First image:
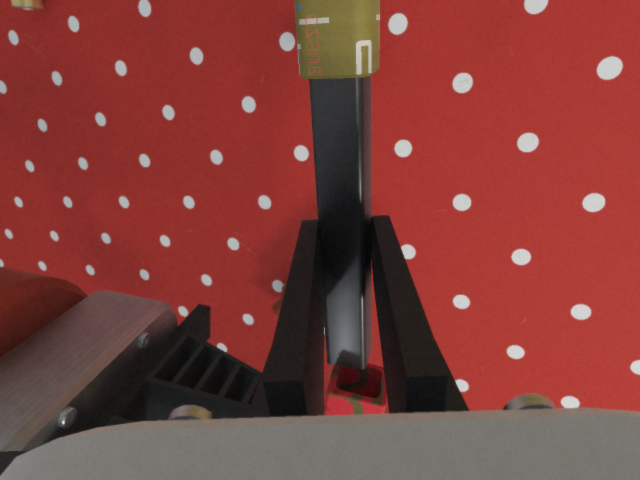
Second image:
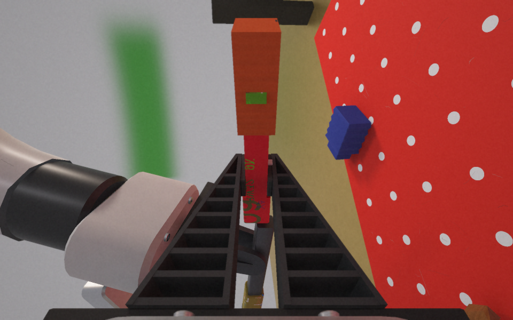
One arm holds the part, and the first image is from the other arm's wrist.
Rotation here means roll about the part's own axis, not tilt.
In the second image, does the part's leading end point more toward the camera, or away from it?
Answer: Away
